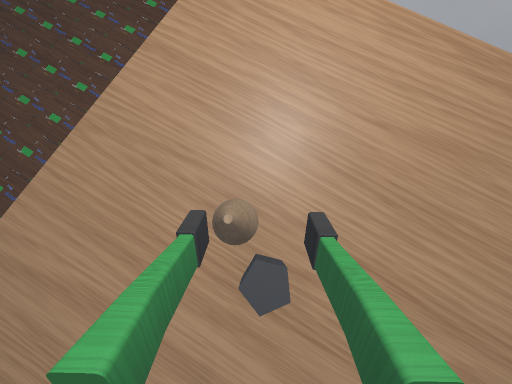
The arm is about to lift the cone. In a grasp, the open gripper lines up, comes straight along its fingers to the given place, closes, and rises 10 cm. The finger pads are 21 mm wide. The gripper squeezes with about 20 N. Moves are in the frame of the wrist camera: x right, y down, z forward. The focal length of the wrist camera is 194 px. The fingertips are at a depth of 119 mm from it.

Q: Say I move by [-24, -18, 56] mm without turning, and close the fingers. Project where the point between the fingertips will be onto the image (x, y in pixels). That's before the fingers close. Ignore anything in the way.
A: [230, 195]

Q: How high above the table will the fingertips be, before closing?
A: 37 mm

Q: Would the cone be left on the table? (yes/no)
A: yes

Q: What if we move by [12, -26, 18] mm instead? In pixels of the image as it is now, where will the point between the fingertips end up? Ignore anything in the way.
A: [273, 185]

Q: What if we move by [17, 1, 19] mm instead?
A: [280, 224]
